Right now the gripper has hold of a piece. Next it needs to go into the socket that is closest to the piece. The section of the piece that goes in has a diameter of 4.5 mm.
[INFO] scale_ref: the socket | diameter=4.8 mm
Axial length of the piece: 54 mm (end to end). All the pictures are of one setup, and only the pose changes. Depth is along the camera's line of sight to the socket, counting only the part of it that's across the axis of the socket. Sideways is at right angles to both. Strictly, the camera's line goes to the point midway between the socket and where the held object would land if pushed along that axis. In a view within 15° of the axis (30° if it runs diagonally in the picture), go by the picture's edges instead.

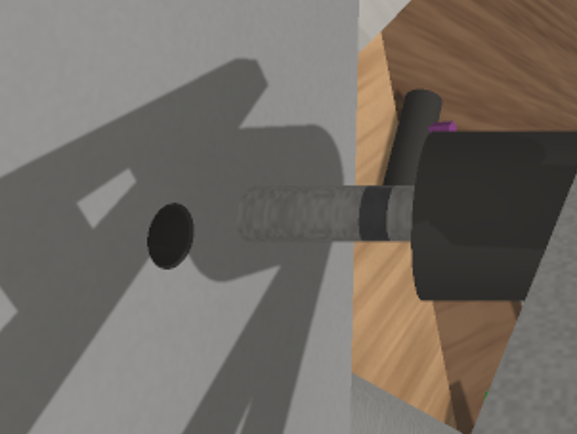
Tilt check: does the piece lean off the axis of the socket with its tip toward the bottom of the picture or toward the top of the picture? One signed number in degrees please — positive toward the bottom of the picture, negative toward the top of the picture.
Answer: -4
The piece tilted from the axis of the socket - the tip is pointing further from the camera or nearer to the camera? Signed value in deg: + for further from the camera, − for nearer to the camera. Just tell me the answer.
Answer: -12
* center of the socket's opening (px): (171, 235)

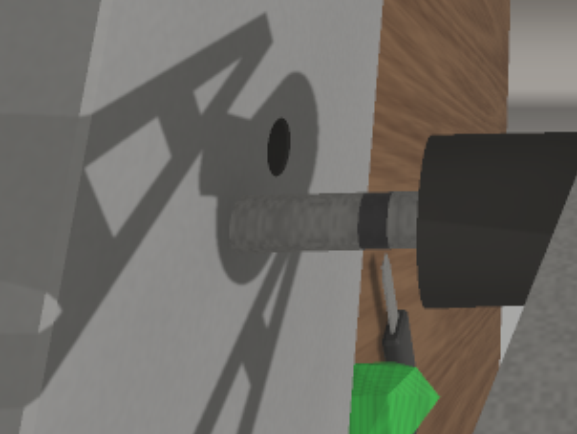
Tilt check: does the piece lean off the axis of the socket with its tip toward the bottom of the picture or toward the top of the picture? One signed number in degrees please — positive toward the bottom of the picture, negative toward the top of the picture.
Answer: 1
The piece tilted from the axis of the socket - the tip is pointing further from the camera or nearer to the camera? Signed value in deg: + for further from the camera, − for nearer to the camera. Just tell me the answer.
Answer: -3
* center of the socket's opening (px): (279, 146)

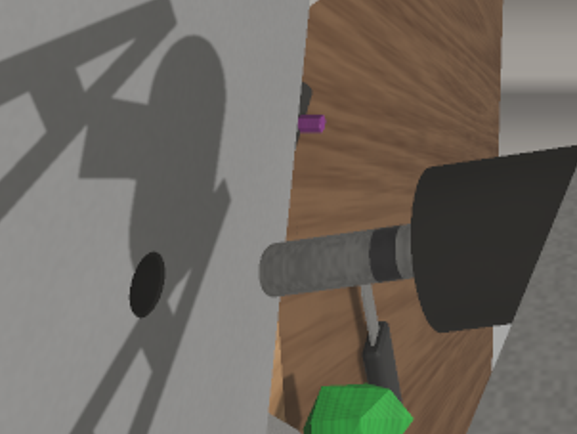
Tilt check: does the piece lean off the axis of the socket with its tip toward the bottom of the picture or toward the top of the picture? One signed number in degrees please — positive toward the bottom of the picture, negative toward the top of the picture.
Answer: 7
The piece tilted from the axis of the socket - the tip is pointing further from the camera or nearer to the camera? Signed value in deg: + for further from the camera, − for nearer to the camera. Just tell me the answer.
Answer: 8
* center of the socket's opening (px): (148, 284)

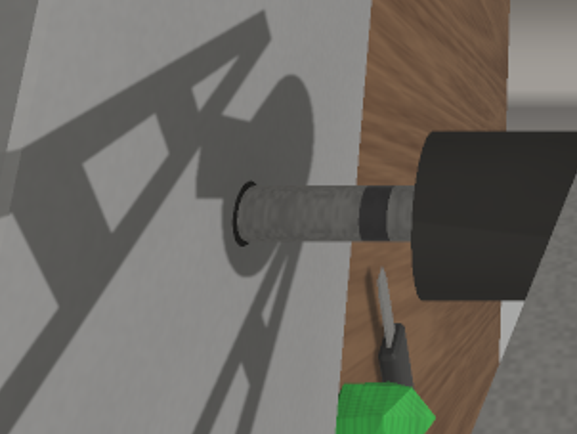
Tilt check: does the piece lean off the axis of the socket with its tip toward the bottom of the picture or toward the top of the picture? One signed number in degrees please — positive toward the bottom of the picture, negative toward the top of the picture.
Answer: 0
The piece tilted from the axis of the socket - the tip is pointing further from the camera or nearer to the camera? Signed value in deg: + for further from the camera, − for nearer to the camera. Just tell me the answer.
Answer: 0
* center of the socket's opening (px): (247, 213)

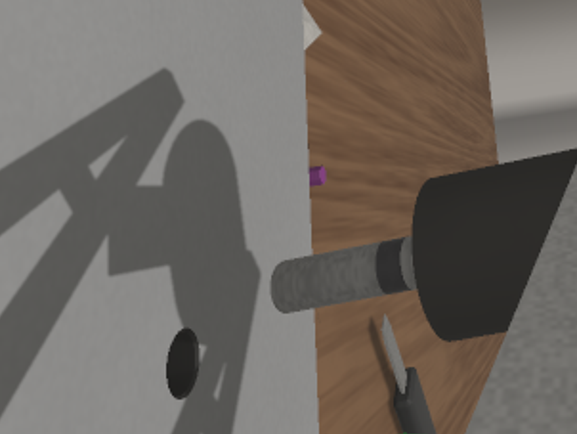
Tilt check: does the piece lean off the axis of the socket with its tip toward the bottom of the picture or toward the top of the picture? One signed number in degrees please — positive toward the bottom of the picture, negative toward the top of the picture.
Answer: 2
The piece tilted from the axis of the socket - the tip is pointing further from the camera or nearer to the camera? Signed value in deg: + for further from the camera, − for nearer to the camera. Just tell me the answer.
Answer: 10
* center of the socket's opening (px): (183, 363)

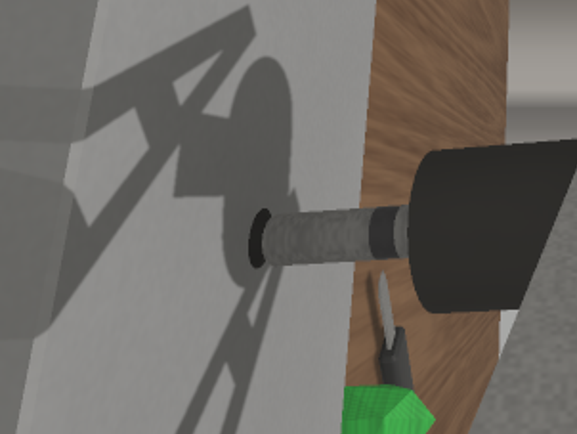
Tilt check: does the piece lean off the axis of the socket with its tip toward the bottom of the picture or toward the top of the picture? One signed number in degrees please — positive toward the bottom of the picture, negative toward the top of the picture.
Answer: 3
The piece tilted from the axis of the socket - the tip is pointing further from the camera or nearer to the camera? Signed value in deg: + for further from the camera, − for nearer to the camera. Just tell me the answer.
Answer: 9
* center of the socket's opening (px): (261, 238)

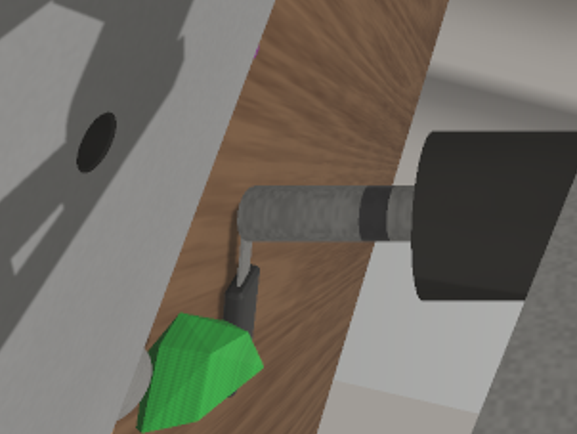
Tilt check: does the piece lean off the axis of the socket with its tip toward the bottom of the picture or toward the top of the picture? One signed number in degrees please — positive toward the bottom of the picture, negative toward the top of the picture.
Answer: 13
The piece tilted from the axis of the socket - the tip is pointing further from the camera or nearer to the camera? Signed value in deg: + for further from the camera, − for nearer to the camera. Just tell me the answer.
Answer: 9
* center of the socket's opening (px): (97, 142)

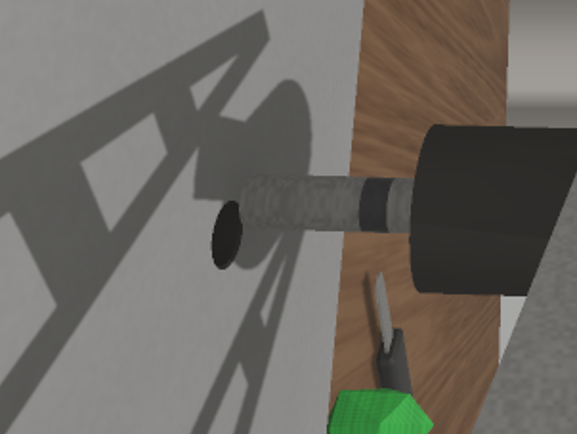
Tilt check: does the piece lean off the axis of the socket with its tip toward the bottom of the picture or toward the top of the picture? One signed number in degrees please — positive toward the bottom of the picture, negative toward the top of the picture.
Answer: -2
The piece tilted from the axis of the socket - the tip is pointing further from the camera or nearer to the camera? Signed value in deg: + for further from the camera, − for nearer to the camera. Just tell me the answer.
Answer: 1
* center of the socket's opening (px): (227, 234)
